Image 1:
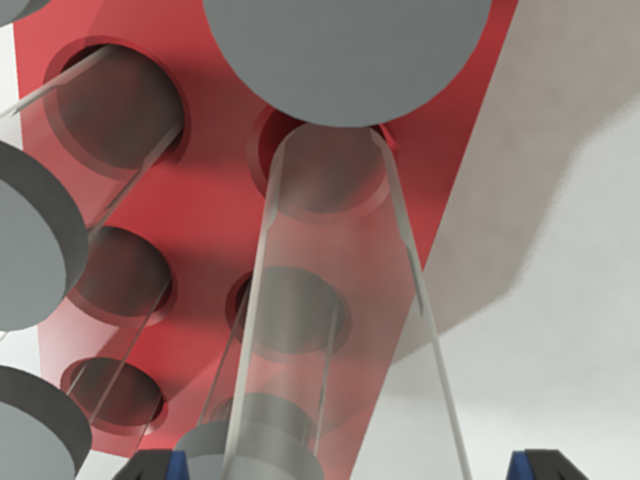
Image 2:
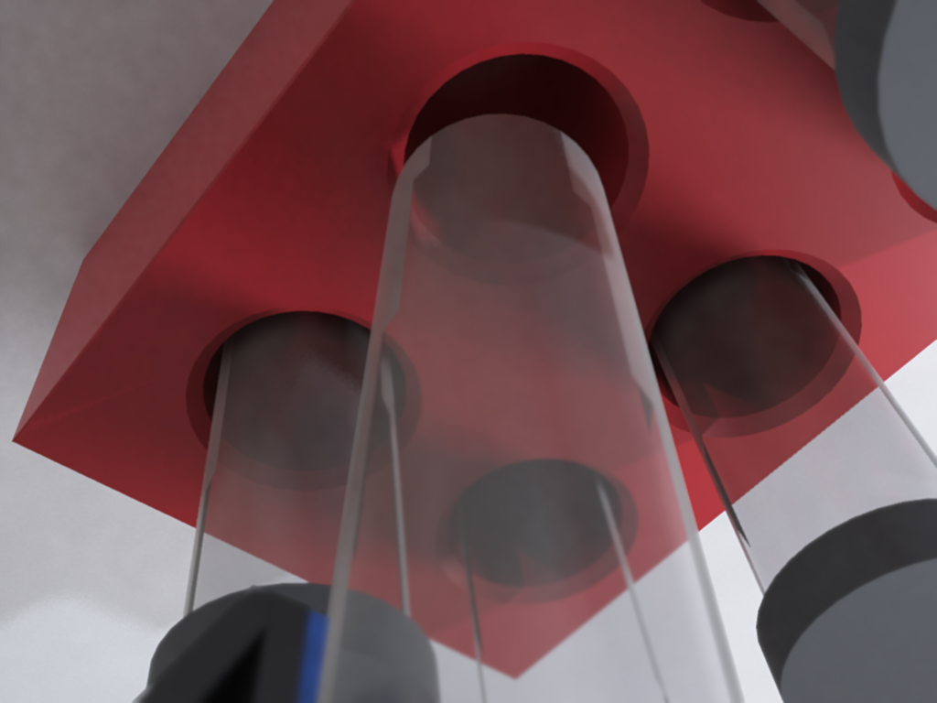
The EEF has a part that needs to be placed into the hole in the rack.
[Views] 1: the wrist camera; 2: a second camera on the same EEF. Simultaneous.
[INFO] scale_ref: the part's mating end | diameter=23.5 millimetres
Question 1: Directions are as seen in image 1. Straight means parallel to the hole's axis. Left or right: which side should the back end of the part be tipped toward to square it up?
Left

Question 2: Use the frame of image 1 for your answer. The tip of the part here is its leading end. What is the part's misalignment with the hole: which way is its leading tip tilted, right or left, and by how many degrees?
Left, 7 degrees

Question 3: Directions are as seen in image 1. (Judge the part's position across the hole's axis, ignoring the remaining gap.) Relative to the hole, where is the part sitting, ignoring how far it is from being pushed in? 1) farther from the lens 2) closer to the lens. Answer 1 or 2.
2

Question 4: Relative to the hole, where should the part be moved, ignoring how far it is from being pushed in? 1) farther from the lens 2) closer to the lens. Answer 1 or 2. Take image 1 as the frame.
1

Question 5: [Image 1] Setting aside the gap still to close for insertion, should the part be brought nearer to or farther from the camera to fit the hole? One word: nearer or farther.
farther

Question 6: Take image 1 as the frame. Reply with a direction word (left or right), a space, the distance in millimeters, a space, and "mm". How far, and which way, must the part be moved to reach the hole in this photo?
left 3 mm

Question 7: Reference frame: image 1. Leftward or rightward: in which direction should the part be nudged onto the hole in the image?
Leftward

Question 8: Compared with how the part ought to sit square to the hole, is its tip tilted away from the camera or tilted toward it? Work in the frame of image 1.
Away from the camera
